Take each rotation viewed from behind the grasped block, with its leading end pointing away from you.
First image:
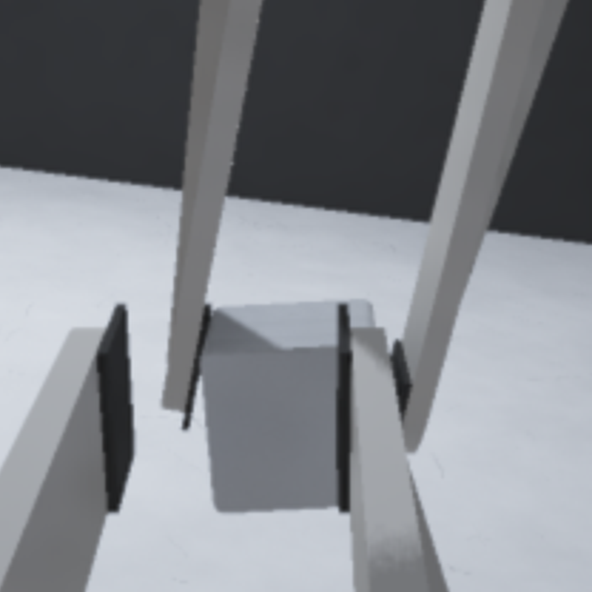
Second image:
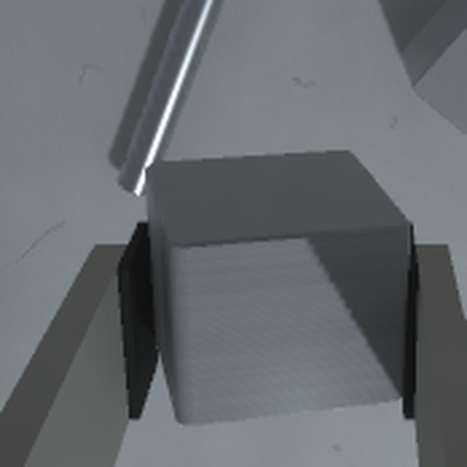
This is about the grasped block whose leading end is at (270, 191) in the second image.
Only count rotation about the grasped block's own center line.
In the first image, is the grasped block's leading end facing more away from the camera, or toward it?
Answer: Toward
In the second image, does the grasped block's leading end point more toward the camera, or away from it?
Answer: Toward
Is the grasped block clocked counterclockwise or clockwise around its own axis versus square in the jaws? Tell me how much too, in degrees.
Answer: 15° clockwise
